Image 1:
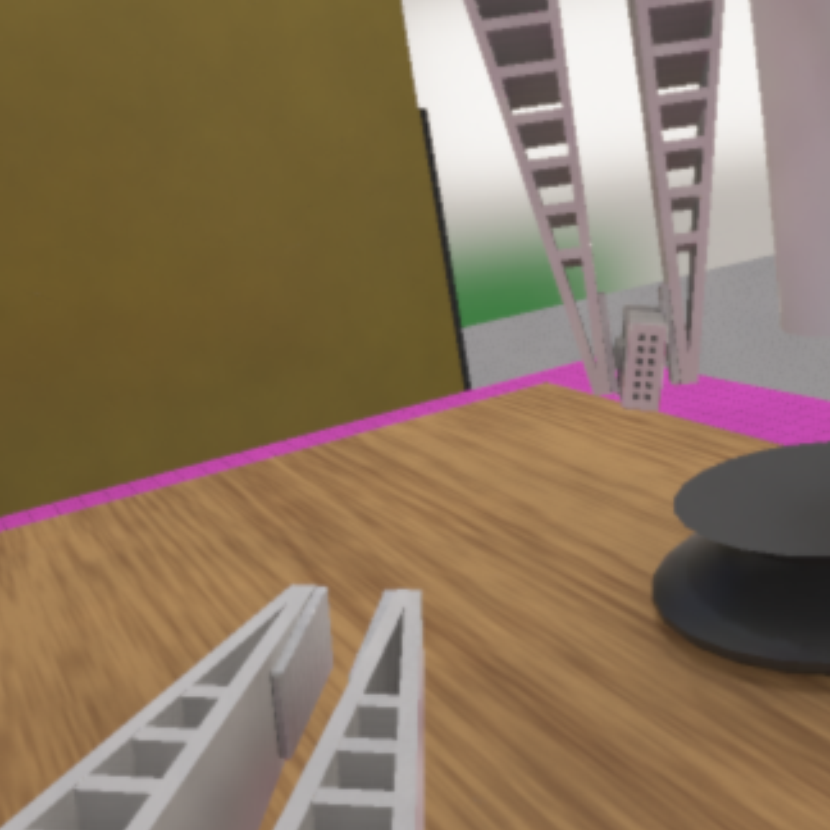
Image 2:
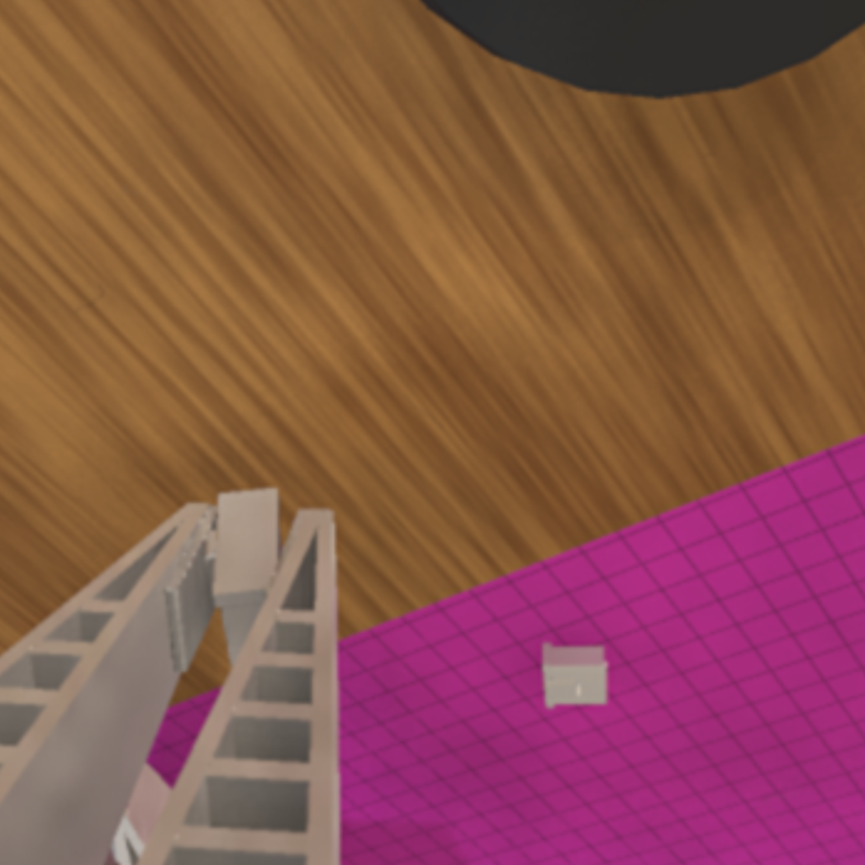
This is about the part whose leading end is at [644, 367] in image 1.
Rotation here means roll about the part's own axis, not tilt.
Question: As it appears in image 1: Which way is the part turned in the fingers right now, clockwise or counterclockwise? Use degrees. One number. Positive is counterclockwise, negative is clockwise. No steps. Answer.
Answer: -13
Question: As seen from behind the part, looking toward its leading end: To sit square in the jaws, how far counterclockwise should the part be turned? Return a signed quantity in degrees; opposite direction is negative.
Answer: -13
